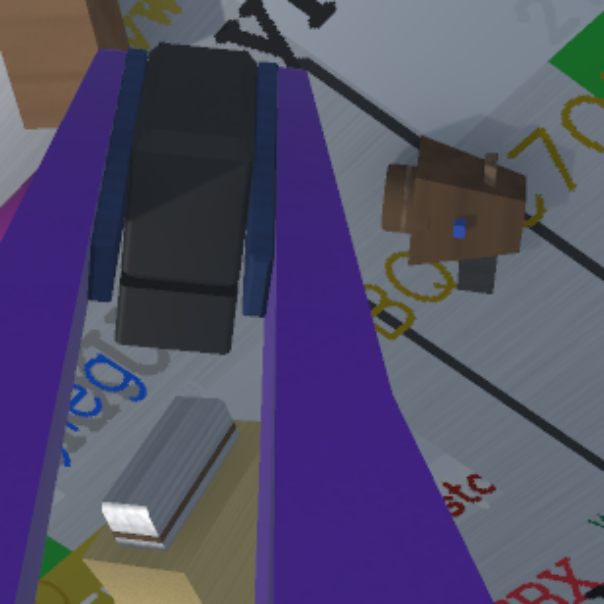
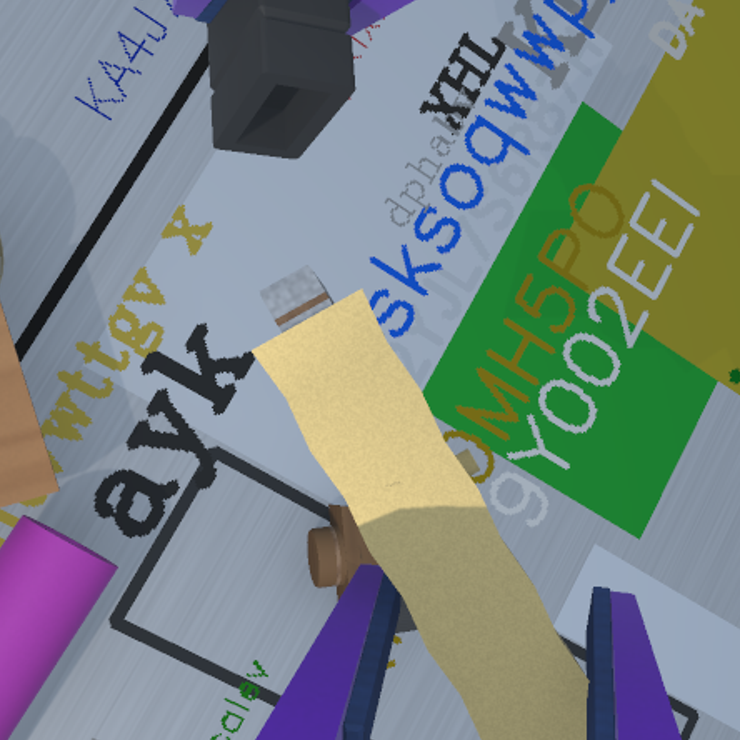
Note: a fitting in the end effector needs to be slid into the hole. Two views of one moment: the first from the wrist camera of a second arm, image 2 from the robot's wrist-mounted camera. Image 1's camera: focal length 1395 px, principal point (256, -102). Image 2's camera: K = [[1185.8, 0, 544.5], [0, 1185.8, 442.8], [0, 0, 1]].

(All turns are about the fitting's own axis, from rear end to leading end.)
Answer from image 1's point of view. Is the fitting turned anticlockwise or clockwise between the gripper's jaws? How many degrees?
5° anticlockwise

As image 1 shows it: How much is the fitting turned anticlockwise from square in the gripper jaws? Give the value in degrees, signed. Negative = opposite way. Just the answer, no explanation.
5

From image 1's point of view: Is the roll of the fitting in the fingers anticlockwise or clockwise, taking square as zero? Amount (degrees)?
5° anticlockwise

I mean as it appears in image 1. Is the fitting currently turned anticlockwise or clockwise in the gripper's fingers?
Anticlockwise
